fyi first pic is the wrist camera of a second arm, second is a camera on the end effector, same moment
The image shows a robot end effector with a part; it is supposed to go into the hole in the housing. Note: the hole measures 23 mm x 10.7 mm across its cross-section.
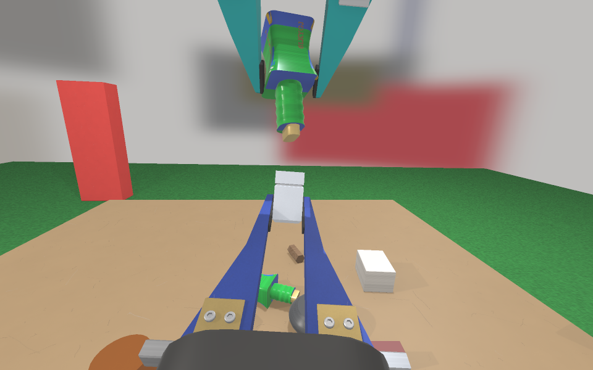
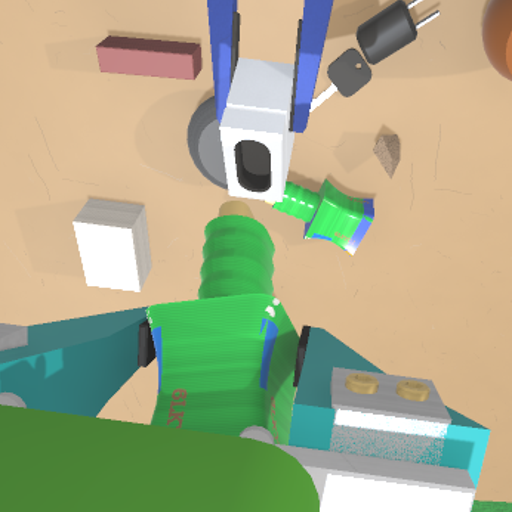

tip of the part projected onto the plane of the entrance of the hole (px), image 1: (288, 173)
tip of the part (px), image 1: (291, 138)
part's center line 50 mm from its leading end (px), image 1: (287, 74)
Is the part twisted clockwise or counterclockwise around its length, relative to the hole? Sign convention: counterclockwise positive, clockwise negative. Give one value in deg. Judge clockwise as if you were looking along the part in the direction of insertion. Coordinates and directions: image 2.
14.7
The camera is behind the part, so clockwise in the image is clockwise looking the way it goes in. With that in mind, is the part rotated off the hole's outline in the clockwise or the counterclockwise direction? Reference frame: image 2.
It's rotated off in the counterclockwise direction.
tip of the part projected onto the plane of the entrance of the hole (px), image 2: (256, 159)
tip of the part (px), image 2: (241, 222)
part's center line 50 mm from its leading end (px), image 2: (231, 370)
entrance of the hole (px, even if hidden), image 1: (290, 174)
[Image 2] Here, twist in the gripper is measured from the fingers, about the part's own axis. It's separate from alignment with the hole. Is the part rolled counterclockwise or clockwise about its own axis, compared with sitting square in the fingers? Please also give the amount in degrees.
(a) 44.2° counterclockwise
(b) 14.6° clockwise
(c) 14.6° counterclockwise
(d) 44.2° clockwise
c
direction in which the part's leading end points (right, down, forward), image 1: [0.06, 0.99, -0.09]
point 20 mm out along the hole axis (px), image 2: (243, 213)
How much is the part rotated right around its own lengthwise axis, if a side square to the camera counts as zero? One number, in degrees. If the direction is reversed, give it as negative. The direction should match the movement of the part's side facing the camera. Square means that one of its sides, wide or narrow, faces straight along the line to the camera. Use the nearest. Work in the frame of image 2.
-21.2
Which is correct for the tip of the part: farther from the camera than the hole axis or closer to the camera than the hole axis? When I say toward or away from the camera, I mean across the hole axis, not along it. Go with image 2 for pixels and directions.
closer
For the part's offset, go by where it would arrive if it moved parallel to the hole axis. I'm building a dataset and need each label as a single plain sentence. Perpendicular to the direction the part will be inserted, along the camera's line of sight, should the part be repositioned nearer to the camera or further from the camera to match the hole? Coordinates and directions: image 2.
It should be repositioned further from the camera.
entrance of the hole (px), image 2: (253, 167)
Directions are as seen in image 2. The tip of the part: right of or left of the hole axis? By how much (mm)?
right, 0.3 mm
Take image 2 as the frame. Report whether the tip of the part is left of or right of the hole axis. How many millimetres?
right, 0.3 mm
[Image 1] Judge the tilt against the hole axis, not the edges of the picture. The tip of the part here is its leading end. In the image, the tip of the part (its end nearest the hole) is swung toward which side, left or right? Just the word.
right
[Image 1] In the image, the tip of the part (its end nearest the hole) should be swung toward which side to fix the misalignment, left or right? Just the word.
left
